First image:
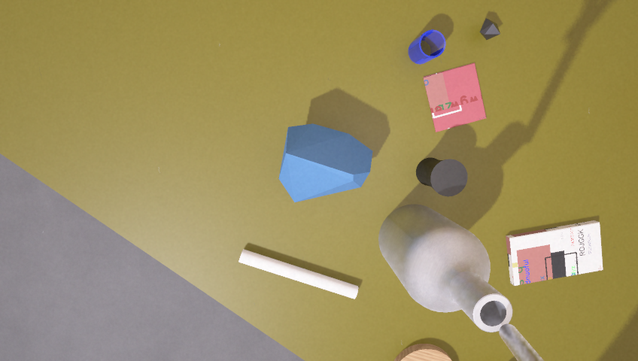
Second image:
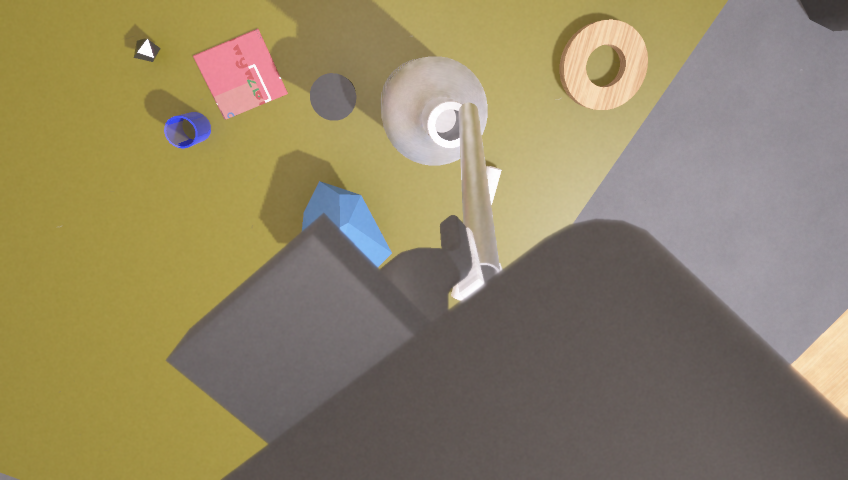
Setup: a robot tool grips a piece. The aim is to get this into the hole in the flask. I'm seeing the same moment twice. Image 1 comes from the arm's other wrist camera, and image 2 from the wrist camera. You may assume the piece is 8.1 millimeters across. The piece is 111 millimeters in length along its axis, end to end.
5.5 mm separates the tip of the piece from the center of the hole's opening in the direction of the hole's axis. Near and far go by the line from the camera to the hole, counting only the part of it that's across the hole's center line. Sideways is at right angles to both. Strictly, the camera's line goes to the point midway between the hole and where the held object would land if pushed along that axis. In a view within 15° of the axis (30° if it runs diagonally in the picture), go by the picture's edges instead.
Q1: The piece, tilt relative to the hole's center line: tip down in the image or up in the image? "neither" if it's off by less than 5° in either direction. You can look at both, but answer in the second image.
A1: up
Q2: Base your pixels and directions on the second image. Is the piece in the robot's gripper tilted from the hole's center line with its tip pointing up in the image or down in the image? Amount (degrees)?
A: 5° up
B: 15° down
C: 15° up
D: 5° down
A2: C
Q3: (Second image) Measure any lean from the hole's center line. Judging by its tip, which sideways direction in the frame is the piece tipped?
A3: Right
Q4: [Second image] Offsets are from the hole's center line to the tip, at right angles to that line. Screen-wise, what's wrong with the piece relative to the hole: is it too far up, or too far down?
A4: It's too far up on the screen.
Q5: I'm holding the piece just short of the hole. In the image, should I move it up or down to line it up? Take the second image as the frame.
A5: down
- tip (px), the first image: [508, 332]
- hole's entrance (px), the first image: [493, 313]
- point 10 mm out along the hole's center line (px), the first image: [503, 323]
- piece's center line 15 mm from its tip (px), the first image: [517, 344]
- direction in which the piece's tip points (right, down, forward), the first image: [0.19, 0.02, 0.98]
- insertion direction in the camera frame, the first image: [-0.06, -0.13, 0.99]
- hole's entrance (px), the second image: [450, 125]
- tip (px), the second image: [468, 112]
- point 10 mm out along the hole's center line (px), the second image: [454, 127]
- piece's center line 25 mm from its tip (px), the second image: [470, 135]
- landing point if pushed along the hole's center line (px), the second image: [466, 111]
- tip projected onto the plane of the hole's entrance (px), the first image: [502, 326]
